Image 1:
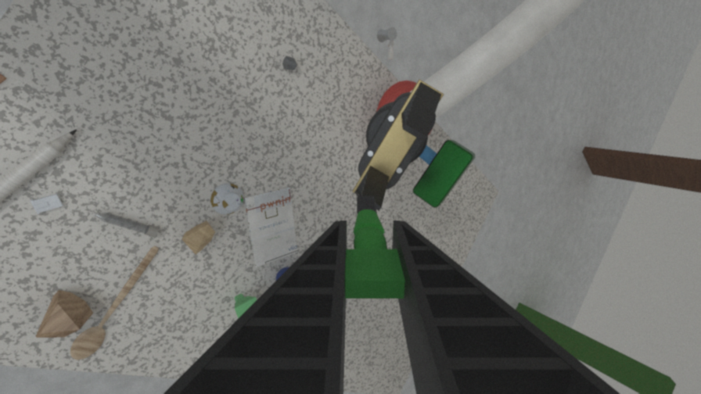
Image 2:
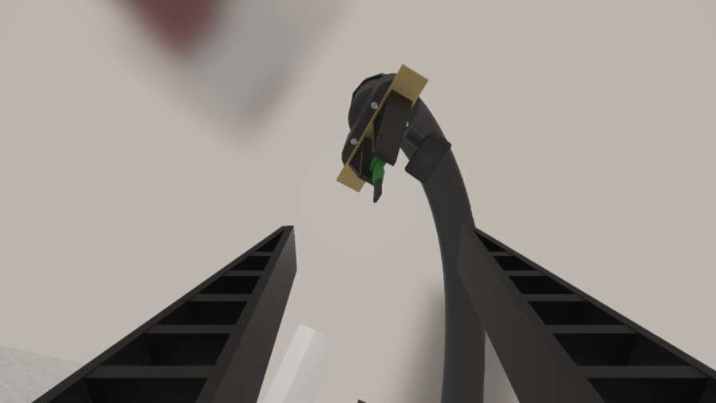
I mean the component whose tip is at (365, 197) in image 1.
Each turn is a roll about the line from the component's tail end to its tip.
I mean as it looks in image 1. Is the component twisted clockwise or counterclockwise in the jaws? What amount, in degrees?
0°

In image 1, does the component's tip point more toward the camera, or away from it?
away

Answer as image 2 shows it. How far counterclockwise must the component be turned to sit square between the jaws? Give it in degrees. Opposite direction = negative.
0

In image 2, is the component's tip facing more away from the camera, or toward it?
toward
